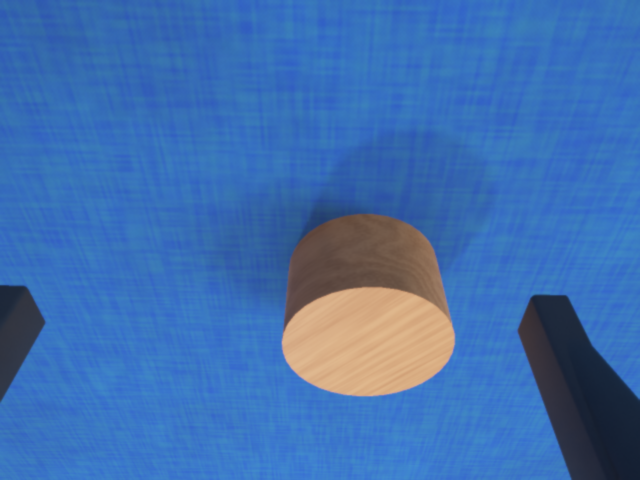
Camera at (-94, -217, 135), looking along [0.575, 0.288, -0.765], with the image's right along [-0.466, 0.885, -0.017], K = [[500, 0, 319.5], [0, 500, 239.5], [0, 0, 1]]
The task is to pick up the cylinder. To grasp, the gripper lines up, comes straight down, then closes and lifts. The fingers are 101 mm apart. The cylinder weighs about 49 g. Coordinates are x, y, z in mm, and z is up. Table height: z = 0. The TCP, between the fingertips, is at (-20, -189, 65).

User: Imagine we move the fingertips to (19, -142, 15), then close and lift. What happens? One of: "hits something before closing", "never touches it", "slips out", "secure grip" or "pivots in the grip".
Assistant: secure grip

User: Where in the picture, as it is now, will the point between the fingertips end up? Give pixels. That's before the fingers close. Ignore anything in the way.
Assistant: (363, 313)

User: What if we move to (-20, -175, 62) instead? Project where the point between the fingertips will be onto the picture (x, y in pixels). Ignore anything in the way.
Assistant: (336, 318)

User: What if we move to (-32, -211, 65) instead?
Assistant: (193, 230)
